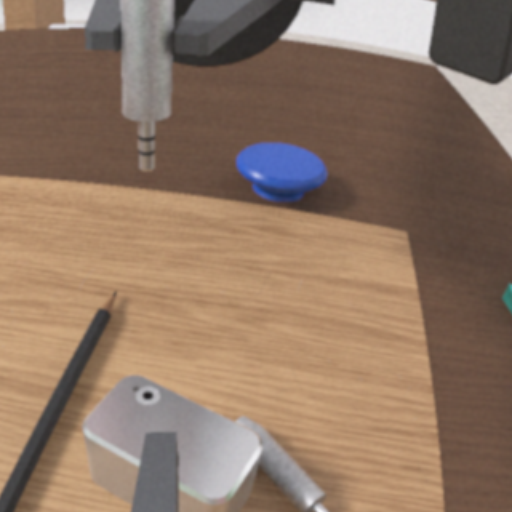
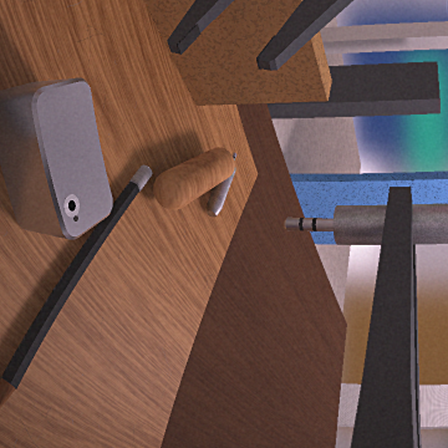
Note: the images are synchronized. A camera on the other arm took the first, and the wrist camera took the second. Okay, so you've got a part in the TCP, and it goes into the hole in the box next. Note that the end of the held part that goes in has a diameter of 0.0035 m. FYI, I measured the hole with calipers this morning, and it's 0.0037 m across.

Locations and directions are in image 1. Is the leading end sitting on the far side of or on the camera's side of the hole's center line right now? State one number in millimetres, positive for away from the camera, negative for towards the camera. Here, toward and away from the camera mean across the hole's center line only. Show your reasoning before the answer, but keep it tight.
Image 1: leading end at x=146, y=169, hole at x=147, y=395
Image 2: leading end at x=285, y=223, hole at x=71, y=205
Let g be the gap along the axis, d the offset away from image 1's camera, and s the offset to the right in image 1
s ≈ 0.1 mm
In image 1 it looks 50.8 mm out along the axis: 0.64 g + 0.77 d = 50.8
In image 2 it looks 54.5 mm out along the axis: 0.69 g - 0.34 d - 0.64 s = 54.5
Solving: g = 79.2 mm, d = 0.2 mm
=> 0.2
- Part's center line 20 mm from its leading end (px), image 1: x=146, y=86
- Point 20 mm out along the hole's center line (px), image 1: x=147, y=352
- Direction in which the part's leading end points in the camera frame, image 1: [-0.03, 0.68, 0.74]
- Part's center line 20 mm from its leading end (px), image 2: x=360, y=225
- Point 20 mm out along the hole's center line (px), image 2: x=113, y=211
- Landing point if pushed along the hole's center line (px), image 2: x=71, y=205
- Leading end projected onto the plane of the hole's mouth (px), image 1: x=148, y=395
